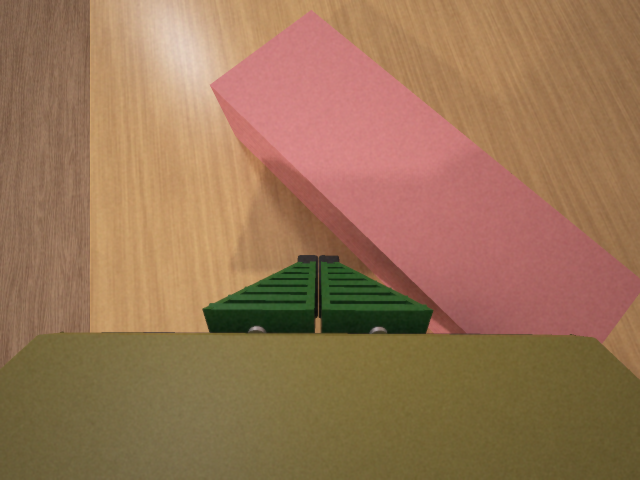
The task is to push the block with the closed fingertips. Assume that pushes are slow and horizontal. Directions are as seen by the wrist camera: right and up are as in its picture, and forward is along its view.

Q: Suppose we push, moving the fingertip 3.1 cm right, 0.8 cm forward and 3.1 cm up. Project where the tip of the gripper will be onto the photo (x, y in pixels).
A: [380, 204]

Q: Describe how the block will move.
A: It slides along with almost no turn.
